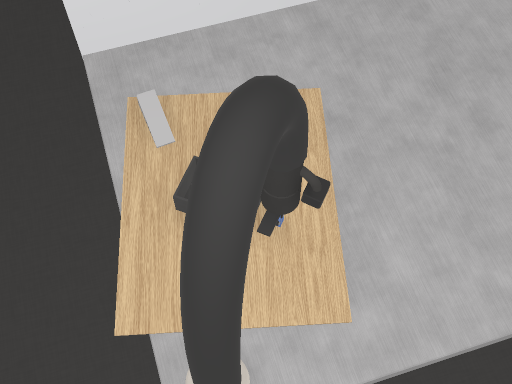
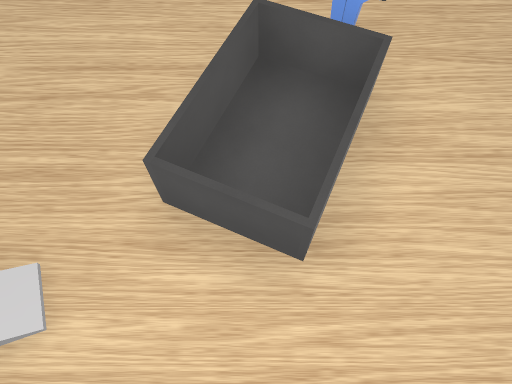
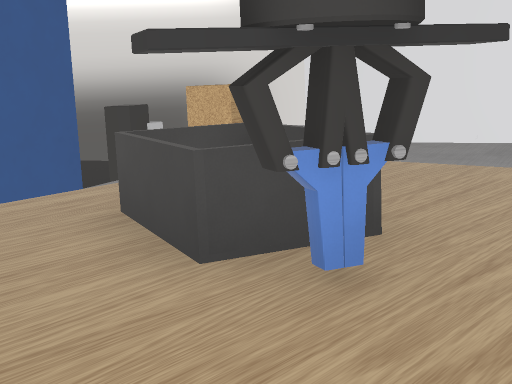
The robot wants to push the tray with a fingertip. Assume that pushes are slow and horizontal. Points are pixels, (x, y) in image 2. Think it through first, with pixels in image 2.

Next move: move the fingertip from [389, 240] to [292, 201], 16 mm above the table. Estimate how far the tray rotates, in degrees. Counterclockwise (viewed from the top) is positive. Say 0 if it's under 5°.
Center of mass: [277, 125]
Looking along the push, its line passes 41 mm left of the center of mass.
Pushing on the left turns it clockwise.
Answer: -19
